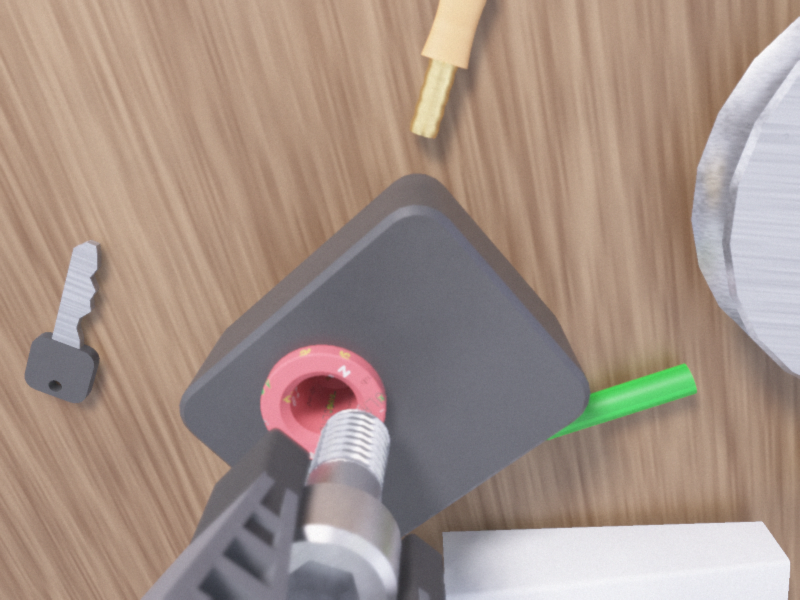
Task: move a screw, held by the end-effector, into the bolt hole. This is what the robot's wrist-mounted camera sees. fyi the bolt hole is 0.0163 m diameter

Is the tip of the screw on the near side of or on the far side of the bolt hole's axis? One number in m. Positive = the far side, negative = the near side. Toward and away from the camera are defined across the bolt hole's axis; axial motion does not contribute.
0.0026
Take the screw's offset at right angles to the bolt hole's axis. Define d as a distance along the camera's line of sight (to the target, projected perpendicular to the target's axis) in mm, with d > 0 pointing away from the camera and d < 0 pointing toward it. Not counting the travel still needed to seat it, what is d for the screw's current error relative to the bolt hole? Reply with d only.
2.6
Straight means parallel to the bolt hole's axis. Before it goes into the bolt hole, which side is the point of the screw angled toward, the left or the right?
It's angled toward the right.
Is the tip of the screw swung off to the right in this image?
Yes.
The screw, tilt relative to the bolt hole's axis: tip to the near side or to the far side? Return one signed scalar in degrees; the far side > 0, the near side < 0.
1
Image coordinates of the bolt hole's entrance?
(322, 409)
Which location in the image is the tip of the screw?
(355, 437)
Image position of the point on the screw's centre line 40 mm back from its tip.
(327, 561)
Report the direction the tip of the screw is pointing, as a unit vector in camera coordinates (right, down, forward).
[0.06, -0.37, 0.93]
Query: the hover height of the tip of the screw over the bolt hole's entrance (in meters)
0.0048 m
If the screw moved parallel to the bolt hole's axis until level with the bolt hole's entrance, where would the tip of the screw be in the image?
(357, 426)
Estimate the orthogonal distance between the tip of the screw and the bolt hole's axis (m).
0.0091 m
